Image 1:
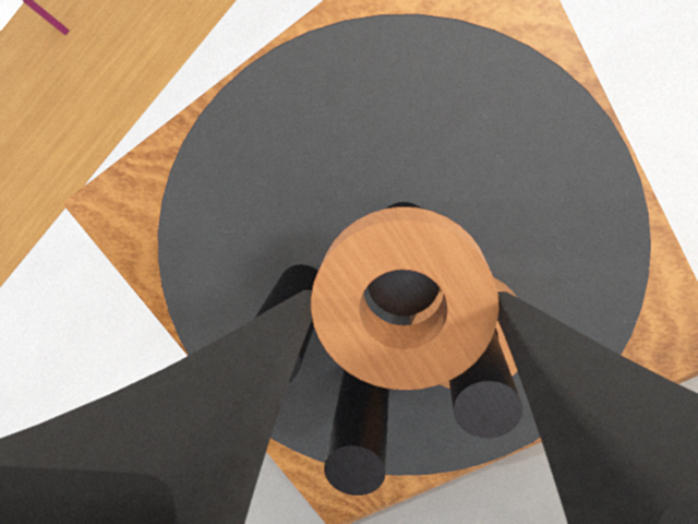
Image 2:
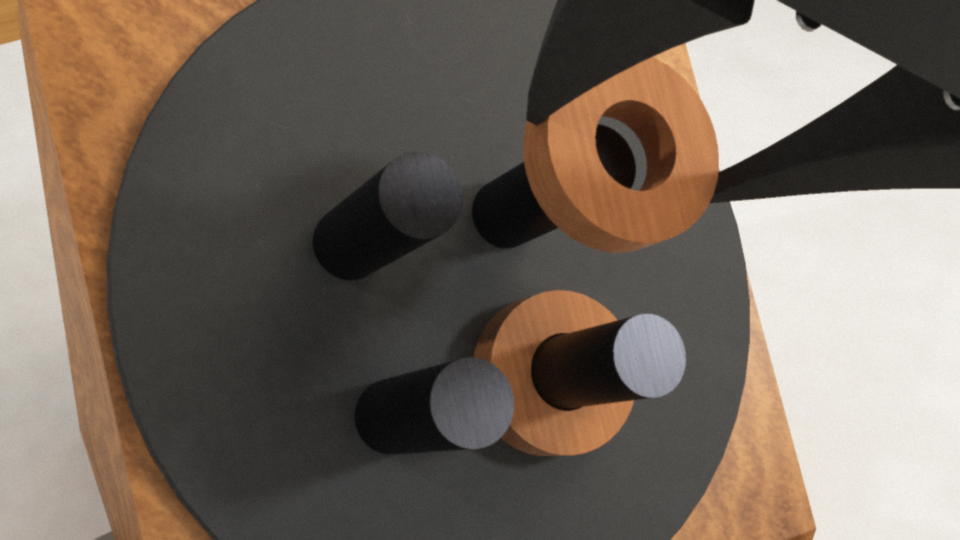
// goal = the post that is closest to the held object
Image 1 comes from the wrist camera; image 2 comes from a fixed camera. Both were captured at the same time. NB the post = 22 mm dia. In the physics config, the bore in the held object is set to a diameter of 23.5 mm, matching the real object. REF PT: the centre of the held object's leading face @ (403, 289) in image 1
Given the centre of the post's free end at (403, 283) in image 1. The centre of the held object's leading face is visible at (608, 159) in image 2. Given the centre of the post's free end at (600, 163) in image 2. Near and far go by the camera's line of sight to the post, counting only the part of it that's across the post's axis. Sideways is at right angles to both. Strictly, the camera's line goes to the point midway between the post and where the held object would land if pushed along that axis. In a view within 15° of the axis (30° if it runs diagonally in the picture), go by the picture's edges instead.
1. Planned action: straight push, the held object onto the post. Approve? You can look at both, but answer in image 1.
Yes. It's lined up and straight, so guide it straight on.
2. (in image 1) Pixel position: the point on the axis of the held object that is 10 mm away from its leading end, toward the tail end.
(403, 304)
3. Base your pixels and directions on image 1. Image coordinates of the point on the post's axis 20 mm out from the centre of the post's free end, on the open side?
(403, 311)
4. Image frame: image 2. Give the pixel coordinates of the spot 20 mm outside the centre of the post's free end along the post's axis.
(640, 142)
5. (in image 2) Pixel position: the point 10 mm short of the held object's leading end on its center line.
(627, 149)
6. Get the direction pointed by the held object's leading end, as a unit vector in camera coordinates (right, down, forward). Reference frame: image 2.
[-0.39, 0.17, 0.90]
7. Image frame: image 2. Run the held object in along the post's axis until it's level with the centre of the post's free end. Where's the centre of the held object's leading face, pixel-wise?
(599, 164)
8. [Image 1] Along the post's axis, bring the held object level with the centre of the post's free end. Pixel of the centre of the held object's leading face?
(403, 283)
